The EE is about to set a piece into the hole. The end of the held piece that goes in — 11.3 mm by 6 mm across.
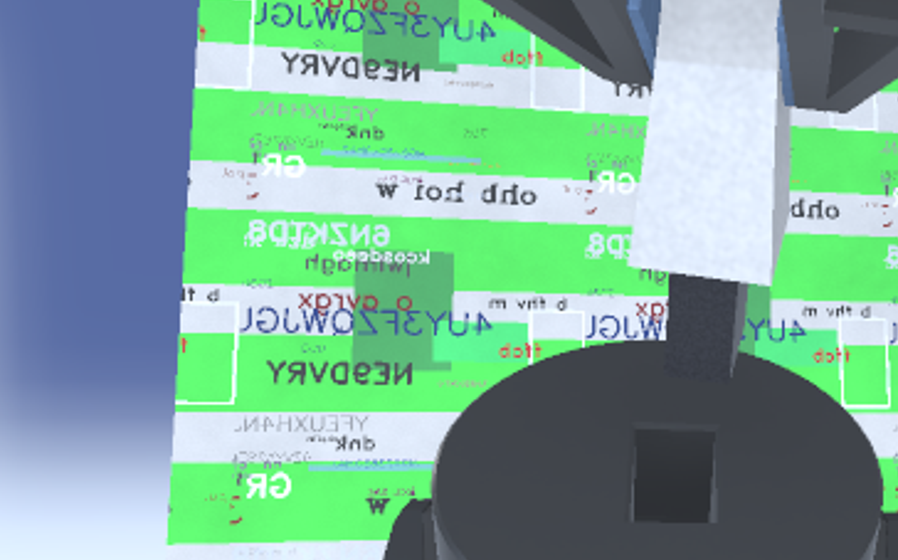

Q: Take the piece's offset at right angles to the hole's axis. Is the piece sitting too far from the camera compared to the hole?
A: Yes

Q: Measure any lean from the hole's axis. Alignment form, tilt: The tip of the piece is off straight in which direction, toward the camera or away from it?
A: The tip is off straight by 9° toward the camera.

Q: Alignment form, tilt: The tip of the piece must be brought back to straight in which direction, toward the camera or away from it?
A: The tip must be brought back 9° away from the camera.

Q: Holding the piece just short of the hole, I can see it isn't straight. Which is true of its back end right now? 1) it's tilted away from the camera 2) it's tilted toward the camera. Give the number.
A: 1

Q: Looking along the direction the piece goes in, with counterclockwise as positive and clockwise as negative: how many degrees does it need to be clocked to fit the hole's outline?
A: 9°

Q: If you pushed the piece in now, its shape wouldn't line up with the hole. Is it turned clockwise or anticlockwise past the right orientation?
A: It's turned clockwise past it.

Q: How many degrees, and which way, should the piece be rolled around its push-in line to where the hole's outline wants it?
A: 9° counterclockwise.

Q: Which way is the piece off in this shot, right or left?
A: It's off to the right.

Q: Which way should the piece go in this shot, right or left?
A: It should go left.

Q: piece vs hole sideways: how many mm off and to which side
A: 2.2 mm, right
